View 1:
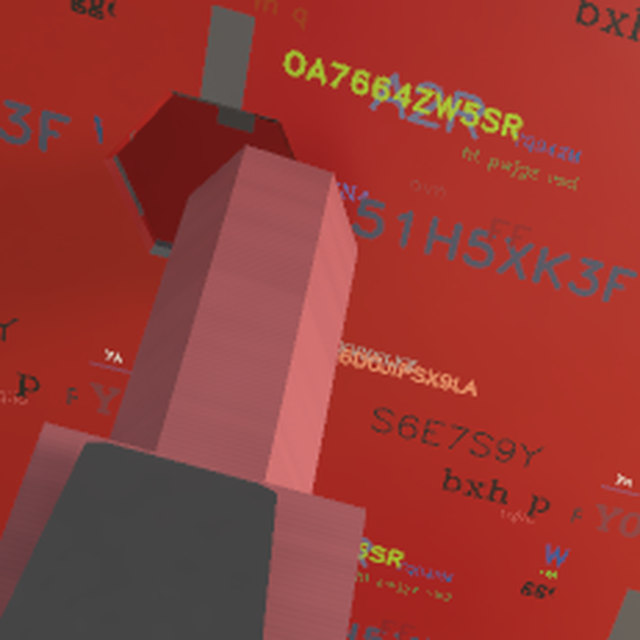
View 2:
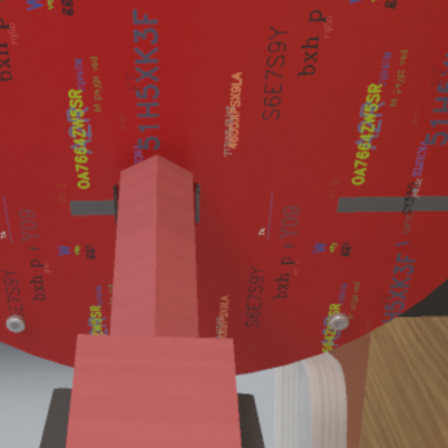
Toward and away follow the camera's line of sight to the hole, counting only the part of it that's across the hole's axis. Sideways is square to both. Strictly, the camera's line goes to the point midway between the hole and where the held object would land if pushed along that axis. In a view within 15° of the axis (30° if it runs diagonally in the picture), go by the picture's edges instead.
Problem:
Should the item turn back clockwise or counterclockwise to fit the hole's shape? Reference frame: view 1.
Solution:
counterclockwise
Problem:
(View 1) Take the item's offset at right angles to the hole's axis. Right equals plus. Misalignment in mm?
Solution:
5.9 mm
